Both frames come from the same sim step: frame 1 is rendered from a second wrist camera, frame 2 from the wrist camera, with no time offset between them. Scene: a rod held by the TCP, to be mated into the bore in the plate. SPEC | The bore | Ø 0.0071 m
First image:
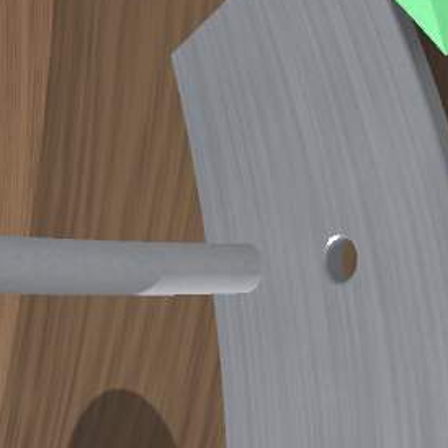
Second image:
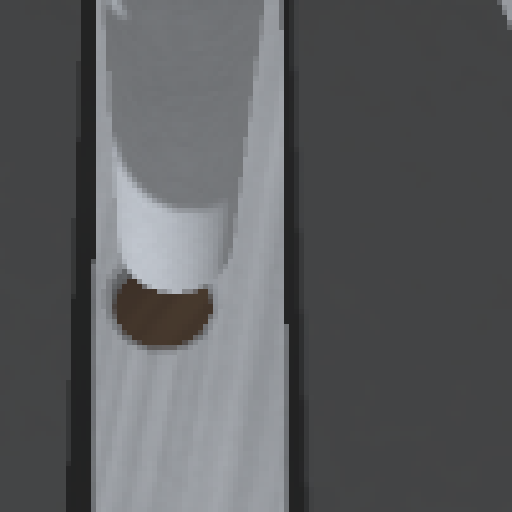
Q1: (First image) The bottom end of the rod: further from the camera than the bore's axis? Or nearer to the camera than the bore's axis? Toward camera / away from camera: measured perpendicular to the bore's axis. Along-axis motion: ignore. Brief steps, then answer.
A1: The first image: tip at [249, 268], bore at [339, 259]
The second image: tip at [175, 241], bore at [162, 297]
Let g be the gap along the axis, d the offset away from the first image's camera, and s the offset downward in the first image
s ≈ 0.7 mm
In the first image it looks 13.2 mm out along the axis: 0.66 g + 0.75 d = 13.2
In the second image it looks 0.9 mm across the axis (right is positive): -0.9 d - 0.44 s = 0.9
Solving: g = 21.5 mm, d = -1.3 mm
Final answer: Nearer

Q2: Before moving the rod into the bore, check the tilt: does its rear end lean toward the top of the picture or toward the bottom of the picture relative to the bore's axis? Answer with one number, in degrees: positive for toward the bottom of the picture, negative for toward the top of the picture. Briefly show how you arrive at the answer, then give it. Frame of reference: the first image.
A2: Tip at [249, 268]
30 mm back along its center line: [66, 266]
If it were straight, that would be at [66, 270]
The difference has a component of 3.3 px toward the top of the picture
At about 8.19 px/mm, that's 3.3 / 8.19 = 0.4 mm
Its rear end leans asin(0.4 / 30) = 1° that way, so its tip points toward the bottom of the picture
Final answer: -1

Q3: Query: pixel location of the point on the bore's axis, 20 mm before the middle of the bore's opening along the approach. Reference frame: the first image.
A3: [251, 263]

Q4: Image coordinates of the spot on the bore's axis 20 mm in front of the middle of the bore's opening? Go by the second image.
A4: [160, 228]

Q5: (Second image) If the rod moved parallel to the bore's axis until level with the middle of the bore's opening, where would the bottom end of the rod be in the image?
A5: [175, 313]

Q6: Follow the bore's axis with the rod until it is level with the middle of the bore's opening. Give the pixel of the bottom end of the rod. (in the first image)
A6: [345, 263]

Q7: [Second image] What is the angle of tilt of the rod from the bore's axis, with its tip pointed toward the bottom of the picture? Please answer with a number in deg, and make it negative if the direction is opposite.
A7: +1
